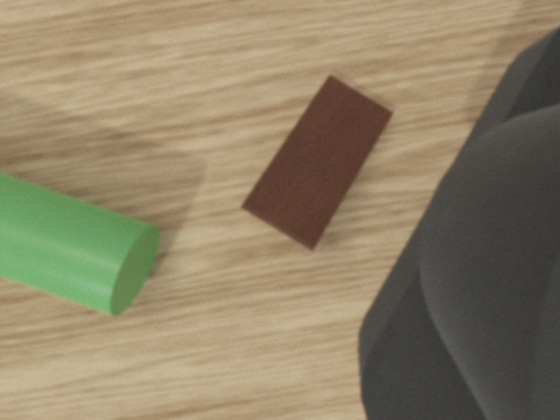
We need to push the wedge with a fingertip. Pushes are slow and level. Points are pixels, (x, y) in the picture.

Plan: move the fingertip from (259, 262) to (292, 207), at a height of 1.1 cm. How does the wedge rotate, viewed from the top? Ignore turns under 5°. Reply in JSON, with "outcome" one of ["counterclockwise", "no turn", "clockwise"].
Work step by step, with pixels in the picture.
In the picture, it goes mostly up.
The center of mass is at (311, 175).
The push's line passes through the center of mass.
Pushing up, through the center of mass, slides it with almost no turn.
Answer: {"outcome": "no turn"}
